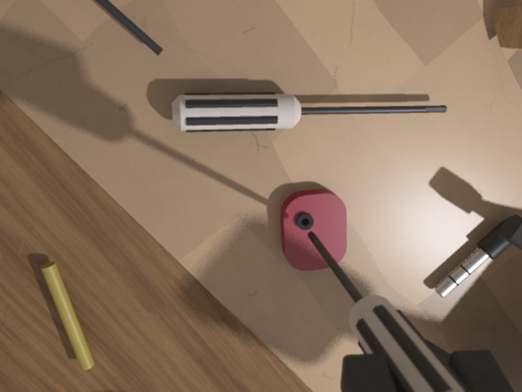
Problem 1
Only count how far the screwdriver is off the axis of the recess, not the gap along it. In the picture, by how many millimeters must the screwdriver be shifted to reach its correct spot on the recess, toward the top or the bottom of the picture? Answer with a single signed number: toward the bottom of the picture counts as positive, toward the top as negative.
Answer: -2.1 mm

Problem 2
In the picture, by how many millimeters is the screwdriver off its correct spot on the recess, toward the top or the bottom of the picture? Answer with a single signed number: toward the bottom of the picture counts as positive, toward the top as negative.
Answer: +2.1 mm
